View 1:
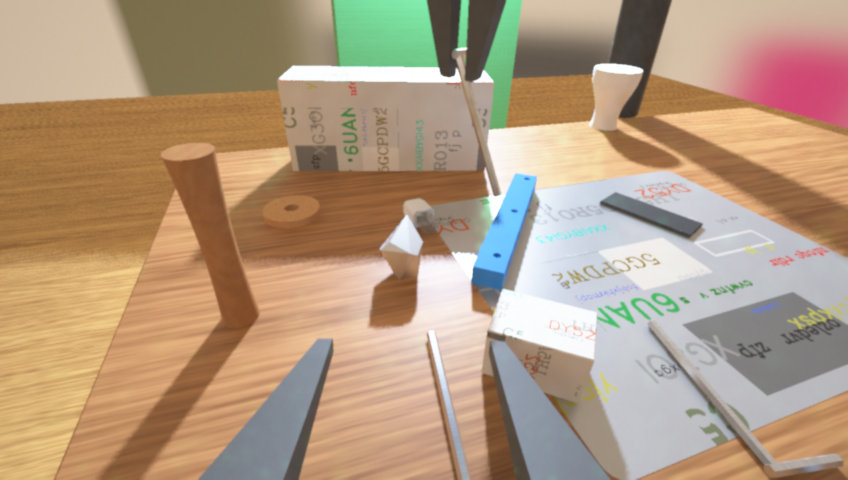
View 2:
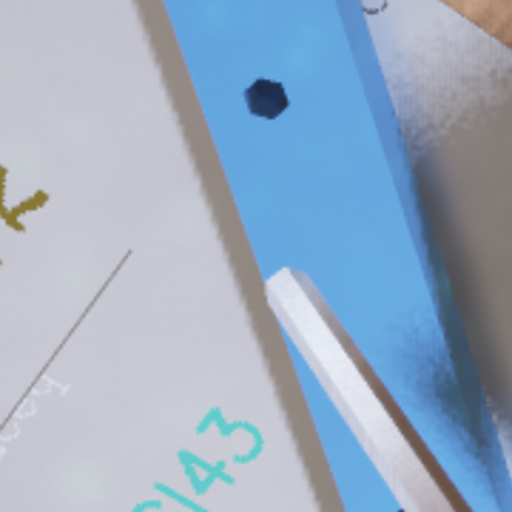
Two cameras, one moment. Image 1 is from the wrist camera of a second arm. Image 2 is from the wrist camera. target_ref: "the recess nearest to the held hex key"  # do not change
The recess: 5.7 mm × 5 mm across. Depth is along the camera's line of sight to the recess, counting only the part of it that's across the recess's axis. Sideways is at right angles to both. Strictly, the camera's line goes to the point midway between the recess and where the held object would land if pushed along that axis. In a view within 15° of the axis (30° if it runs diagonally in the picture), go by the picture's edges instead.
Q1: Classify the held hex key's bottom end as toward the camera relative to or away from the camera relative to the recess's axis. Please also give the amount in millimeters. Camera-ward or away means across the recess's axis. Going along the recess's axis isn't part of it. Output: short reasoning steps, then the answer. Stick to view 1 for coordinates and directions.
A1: View 1: tip at [497, 195], recess at [497, 255]
View 2: tip at [285, 285], recess at [266, 98]
Let g be the gap along the axis, d the offset away from view 1's camera, and s the offset to the right in view 1
s ≈ -4.5 mm
In view 1 it looks 35.2 mm out along the axis: 0.83 g + 0.56 d + 0.01 s = 35.2
In view 2 it looks 9.0 mm across the axis (right is positive): 0.71 d - 0.71 s = 9.0
Solving: g = 36.9 mm, d = 8.2 mm
Answer: away, 8.2 mm
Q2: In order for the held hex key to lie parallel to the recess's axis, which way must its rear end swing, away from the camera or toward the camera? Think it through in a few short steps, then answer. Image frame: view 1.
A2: If it were straight, the held hex key would be seen about 64° from end-on
It's seen about 79° from end-on
Its rear end leans 79 - 64 = 15° away from the camera, so its tip points toward the camera
Answer: toward
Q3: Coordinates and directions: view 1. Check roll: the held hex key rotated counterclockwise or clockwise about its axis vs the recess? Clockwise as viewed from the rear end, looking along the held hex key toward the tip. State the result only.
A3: clockwise
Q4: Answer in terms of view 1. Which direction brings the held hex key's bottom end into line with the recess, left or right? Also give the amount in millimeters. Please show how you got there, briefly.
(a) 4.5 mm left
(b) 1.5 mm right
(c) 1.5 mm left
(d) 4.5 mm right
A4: Tip at [497, 195], recess at [497, 255]
Gap along the axis ≈ 37.0 mm
Pushed straight in, it lands at [491, 247]
Its miss has a component of 7.1 px left
Scale that way ≈ 1.58 px/mm
Offset = 7.1 / 1.58 = 4.5 mm
Answer: d
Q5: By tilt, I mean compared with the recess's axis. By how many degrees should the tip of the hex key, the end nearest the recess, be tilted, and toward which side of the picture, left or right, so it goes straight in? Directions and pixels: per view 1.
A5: 23° to the left
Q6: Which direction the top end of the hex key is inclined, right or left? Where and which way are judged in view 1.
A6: It is inclined to the left.
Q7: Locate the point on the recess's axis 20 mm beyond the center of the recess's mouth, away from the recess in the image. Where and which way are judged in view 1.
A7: [501, 228]
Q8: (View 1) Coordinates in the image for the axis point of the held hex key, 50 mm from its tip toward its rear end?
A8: [474, 112]
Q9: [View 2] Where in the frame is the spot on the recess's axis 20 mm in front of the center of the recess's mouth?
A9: [238, 167]
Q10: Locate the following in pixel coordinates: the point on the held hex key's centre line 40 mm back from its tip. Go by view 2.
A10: [425, 492]
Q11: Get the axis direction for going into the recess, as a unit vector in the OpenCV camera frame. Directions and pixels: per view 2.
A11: [-0.02, -0.41, 0.91]
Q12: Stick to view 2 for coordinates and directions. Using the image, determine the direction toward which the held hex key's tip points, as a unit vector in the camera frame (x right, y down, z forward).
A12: [-0.46, -0.43, 0.78]
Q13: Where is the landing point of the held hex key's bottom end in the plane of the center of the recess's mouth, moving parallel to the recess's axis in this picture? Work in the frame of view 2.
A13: [329, 144]
